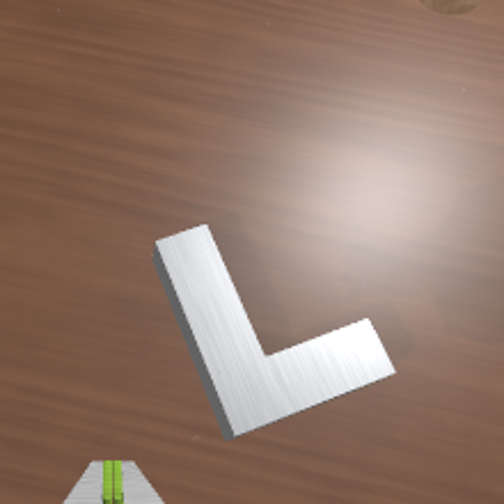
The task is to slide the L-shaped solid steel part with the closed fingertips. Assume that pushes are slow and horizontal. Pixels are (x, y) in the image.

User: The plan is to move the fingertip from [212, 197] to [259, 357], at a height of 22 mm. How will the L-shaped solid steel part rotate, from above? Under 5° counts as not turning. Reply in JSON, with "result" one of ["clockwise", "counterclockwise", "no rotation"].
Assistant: {"result": "counterclockwise"}
